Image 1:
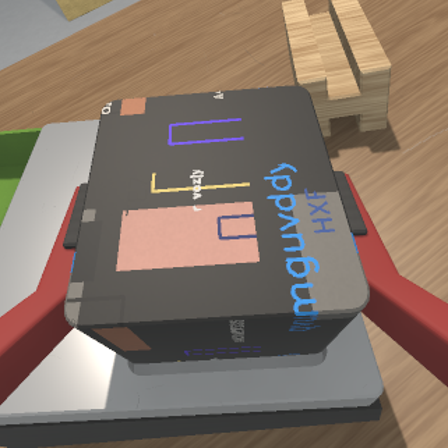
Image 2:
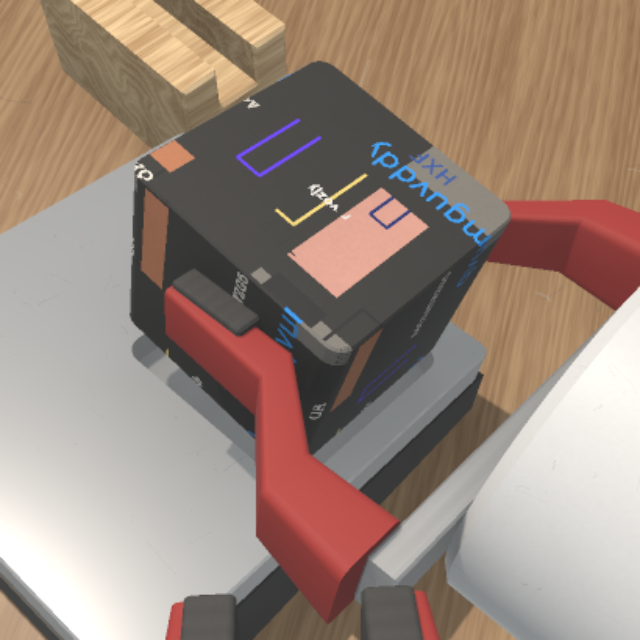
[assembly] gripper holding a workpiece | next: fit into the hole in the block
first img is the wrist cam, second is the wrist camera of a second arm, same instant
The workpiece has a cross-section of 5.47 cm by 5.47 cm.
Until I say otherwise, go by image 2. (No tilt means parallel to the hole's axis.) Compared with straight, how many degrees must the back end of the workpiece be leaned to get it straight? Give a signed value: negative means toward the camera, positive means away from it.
+4°

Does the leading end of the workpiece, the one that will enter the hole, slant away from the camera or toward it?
away

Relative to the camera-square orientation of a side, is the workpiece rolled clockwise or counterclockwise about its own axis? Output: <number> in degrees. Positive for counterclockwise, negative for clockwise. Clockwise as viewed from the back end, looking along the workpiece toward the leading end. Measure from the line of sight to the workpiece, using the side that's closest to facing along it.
-29

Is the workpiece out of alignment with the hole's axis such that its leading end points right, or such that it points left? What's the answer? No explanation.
Left

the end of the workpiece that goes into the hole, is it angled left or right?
left

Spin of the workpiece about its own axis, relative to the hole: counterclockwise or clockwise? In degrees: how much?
0 deg
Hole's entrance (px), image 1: (221, 270)
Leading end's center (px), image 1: (219, 255)
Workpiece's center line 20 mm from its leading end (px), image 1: (215, 229)
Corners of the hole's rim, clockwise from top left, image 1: (144, 203), (290, 192), (331, 365), (125, 376)
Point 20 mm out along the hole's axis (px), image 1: (217, 238)
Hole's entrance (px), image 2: (285, 353)
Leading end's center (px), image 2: (286, 329)
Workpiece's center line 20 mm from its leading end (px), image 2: (303, 275)
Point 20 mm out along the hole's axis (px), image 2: (293, 297)
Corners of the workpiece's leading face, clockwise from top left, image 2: (122, 314), (283, 207), (440, 343), (291, 474)
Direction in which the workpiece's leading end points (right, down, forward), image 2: [-0.18, 0.46, 0.87]
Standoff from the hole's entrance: 8.7 mm
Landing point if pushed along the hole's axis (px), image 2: (283, 352)
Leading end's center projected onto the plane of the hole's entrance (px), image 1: (220, 268)
